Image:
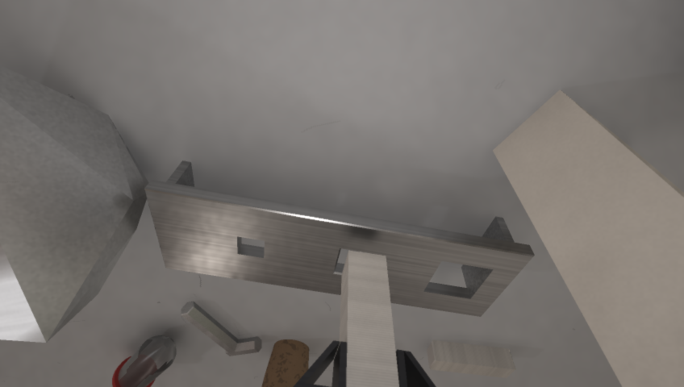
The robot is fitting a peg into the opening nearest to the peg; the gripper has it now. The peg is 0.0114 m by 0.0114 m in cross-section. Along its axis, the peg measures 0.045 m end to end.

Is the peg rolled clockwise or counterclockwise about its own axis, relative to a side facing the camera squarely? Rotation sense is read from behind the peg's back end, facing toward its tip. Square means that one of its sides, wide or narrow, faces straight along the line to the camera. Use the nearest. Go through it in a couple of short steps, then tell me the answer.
Across its tip, its midline runs from (347,261) to (378,265)
Square to the camera, that would run from (347,263) to (379,263)
So it's rolled about 14° clockwise
Answer: Clockwise
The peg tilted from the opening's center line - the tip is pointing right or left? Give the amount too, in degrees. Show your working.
Tip at (363,263)
30 mm back along its center line: (365,361)
If it were straight, that would be at (362,363)
The difference has a component of 3.7 px right
At about 4.2 px/mm, that's 3.7 / 4.2 = 0.9 mm
Its back end leans asin(0.9 / 30) = 2° that way, so its tip points left
Answer: Left, 2°
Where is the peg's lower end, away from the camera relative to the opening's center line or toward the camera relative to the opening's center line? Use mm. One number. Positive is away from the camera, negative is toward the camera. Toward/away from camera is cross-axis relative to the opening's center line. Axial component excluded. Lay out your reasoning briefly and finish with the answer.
Tip at (363,263), opening at (356,264)
Gap along the axis ≈ 7.0 mm
Pushed straight in, it lands at (363,246)
Its miss has a component of 18.4 px toward the camera
Scale that way ≈ 1.93 px/mm
Offset = 18.4 / 1.93 = 9.5 mm
Answer: -9.5
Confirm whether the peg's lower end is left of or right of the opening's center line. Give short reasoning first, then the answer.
Tip at (363,263), opening at (356,264)
Gap along the axis ≈ 7.0 mm
Pushed straight in, it lands at (363,246)
Its miss has a component of 6.7 px right
Scale that way ≈ 2.98 px/mm
Offset = 6.7 / 2.98 = 2.2 mm
Answer: Right
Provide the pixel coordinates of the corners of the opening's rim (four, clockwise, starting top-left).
(341,249), (379,255), (370,278), (334,272)
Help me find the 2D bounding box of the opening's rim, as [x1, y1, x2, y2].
[334, 249, 379, 278]
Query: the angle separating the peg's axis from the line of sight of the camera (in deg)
49°
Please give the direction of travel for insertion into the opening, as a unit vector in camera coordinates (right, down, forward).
[0.06, -0.64, 0.77]
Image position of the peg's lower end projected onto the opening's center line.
(355,281)
